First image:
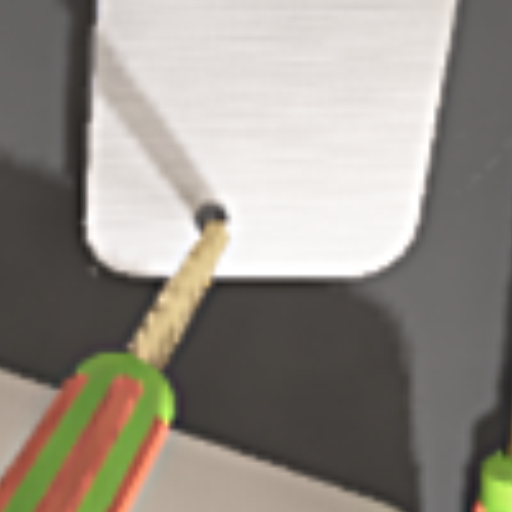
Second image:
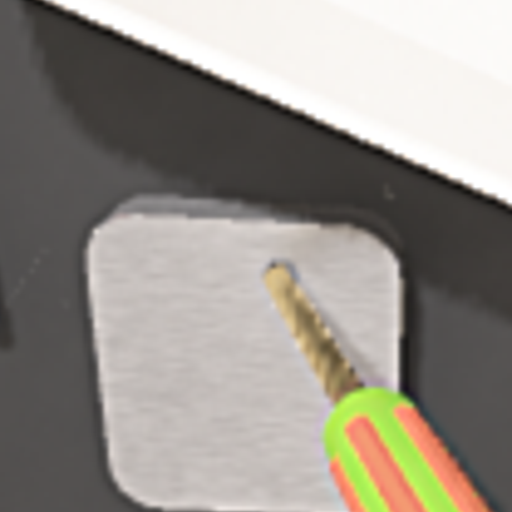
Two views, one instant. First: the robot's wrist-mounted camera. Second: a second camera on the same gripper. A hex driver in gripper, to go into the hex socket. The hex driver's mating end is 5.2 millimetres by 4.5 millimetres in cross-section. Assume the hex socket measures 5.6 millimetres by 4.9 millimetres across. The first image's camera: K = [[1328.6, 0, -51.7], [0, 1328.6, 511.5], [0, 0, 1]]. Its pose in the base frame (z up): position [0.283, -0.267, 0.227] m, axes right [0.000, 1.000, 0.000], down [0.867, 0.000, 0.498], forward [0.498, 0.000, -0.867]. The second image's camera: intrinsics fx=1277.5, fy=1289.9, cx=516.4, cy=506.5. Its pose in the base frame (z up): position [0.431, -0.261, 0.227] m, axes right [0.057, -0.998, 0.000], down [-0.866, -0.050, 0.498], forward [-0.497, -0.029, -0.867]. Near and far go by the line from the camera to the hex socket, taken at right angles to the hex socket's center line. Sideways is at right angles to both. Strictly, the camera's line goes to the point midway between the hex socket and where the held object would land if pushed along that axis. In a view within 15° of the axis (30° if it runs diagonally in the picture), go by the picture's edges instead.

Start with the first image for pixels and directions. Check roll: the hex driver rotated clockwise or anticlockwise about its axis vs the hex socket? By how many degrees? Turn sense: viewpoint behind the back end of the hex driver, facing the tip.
Unclear from this view: somewhere between 20° clockwise and 18° anticlockwise. A closer look or another angle would help.

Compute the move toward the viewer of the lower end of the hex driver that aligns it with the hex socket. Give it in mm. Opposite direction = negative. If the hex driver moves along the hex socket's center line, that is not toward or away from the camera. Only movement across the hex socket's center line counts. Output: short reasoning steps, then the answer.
The first image: tip at (216, 235), hex socket at (212, 219)
The second image: tip at (277, 279), hex socket at (281, 277)
Let g be the gap along the axis, d the offset away from the first image's camera, and s the offset to the right in the first image
s ≈ -0.7 mm
In the first image it looks 2.6 mm out along the axis: 0.35 g + 0.94 d = 2.6
In the second image it looks 0.6 mm out along the axis: 0.38 g - 0.5 d + 0.78 s = 0.6
Solving: g = 4.5 mm, d = 1.1 mm
Answer: 1.1

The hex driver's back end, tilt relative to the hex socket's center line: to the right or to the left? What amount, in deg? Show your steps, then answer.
Tip at (216, 235)
50 mm back along its center line: (145, 356)
If it were straight, that would be at (282, 357)
The difference has a component of 119.0 px to the left
At about 7.74 px/mm, that's 119.0 / 7.74 = 15.4 mm
Its back end leans asin(15.4 / 50) = 18° that way, so its tip points to the right
Answer: left, 18°
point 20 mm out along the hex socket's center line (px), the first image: (234, 260)
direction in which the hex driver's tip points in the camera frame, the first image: [0.35, -0.49, 0.80]
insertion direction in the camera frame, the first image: [0.00, -0.50, 0.87]
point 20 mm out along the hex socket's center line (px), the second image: (262, 320)
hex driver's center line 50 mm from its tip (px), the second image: (346, 392)
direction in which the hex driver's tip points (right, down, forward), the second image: [-0.35, -0.46, 0.82]
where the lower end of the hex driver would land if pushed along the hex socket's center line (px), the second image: (281, 270)
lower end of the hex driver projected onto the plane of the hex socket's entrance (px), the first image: (211, 227)
